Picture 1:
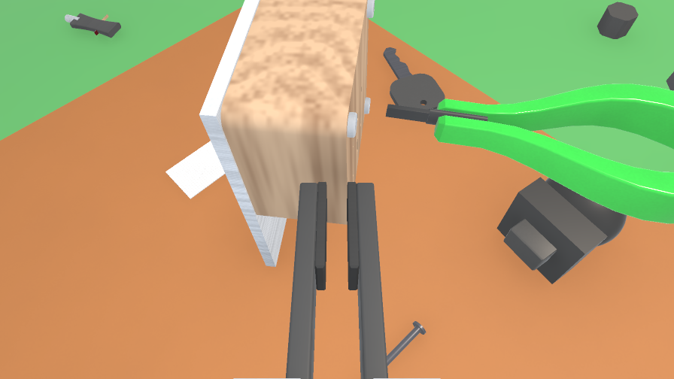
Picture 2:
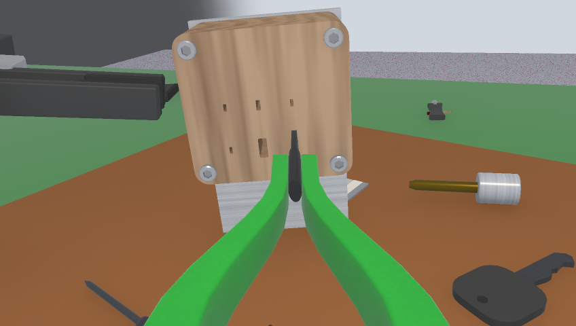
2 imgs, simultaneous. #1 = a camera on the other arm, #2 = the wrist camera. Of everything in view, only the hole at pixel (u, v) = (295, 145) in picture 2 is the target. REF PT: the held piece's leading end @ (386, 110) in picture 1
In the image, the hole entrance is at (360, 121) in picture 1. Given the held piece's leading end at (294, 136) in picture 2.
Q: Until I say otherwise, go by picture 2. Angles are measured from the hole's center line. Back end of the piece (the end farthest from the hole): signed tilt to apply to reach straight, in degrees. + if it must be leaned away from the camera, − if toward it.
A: -4.7°

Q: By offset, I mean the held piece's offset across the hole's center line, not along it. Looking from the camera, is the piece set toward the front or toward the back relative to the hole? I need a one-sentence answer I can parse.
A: It is set toward the front.

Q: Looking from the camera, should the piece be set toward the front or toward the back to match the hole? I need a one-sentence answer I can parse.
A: It should be set toward the back.

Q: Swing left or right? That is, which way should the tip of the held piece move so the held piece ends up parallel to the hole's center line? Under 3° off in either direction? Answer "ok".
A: ok
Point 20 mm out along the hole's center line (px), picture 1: (412, 125)
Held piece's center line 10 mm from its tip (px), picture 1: (413, 114)
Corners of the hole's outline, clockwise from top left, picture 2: (291, 139), (297, 138), (299, 152), (292, 152)
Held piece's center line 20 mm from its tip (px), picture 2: (294, 163)
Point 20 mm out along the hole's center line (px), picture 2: (295, 167)
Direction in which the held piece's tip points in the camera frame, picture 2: [0.01, -0.48, 0.88]
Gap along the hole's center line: 10 mm
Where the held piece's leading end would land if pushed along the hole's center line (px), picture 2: (294, 127)
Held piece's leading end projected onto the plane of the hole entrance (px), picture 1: (361, 108)

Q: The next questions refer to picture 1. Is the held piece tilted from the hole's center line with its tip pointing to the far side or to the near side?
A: Near side

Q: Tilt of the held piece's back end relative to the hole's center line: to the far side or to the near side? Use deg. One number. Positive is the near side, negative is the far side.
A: -3.3

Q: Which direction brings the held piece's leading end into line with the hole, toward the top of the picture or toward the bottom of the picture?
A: Down

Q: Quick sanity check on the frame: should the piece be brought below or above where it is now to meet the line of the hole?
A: Below
